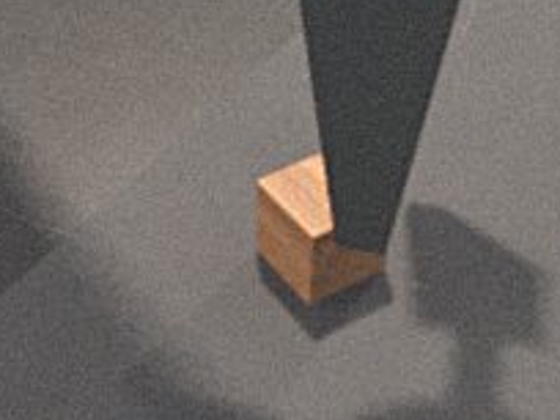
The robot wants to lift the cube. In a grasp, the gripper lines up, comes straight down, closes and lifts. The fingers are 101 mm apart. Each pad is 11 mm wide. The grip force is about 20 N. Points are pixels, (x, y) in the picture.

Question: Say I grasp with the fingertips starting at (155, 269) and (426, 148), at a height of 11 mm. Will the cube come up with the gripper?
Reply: Yes.
